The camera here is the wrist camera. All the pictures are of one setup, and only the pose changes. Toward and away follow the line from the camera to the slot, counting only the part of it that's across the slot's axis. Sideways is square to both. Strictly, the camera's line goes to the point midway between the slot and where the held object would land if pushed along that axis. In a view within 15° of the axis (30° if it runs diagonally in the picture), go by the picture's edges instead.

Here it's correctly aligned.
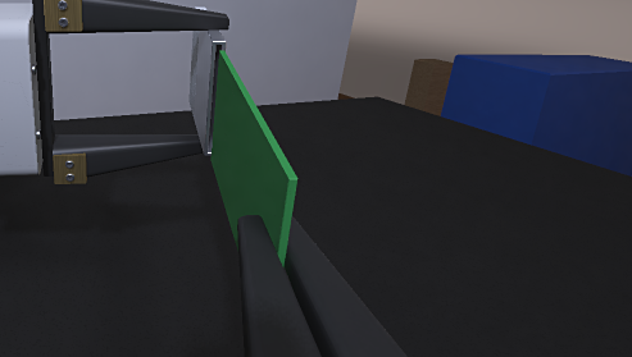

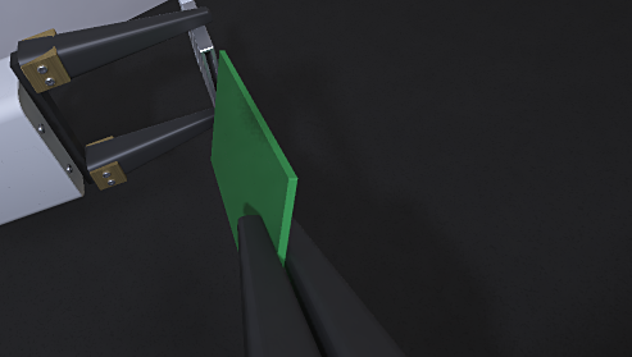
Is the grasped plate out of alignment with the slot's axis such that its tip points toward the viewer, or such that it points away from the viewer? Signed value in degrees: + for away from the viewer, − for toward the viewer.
20

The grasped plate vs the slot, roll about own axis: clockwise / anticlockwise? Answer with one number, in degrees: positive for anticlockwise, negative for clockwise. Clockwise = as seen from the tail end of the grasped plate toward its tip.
-20

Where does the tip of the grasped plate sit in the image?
(217, 107)

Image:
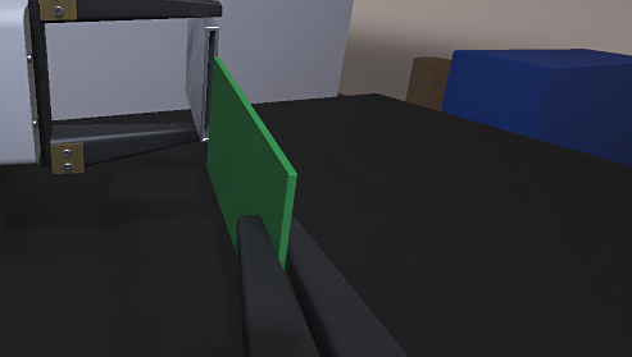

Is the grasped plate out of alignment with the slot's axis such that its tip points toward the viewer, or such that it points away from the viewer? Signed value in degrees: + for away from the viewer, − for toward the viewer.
1

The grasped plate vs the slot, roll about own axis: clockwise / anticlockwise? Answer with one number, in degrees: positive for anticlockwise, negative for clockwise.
-1

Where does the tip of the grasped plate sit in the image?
(212, 114)

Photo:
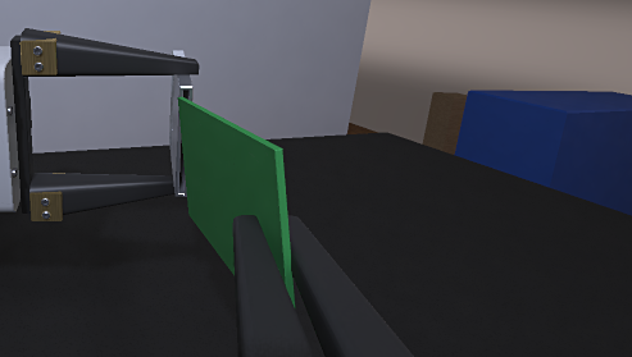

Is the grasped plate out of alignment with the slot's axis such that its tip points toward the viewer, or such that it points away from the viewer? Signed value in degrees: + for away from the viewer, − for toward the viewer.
12

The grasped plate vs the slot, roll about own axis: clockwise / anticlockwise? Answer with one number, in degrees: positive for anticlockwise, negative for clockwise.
5

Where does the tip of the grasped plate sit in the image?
(185, 156)

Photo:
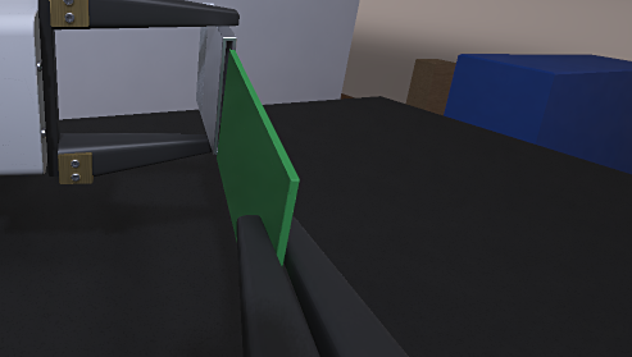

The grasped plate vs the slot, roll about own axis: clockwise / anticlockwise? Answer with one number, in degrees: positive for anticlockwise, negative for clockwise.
-2

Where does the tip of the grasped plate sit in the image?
(225, 106)

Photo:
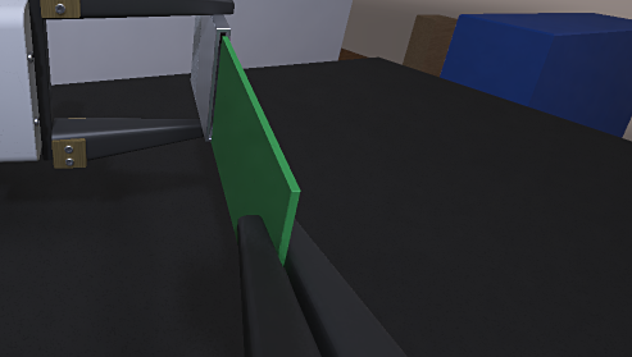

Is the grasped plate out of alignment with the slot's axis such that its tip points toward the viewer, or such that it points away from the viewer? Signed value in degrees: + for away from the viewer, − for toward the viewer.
0

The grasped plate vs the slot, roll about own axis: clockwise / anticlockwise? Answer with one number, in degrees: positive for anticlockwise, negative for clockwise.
0

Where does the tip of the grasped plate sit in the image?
(218, 92)

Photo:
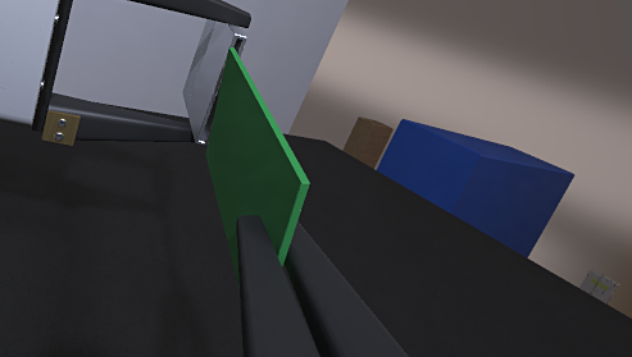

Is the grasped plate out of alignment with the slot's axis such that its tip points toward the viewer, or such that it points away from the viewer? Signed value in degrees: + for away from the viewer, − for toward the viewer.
-1

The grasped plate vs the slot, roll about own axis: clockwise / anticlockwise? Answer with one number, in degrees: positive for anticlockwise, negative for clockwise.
8

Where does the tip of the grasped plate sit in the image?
(219, 103)

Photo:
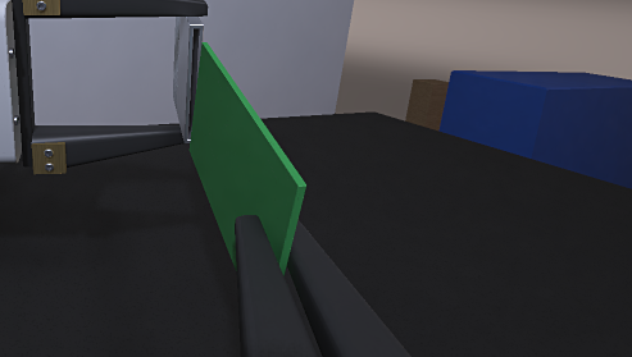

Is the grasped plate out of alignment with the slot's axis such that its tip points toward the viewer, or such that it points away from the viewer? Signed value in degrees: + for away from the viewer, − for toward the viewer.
-8

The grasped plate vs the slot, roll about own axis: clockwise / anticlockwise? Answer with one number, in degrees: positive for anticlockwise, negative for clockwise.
-2

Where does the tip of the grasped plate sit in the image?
(197, 98)
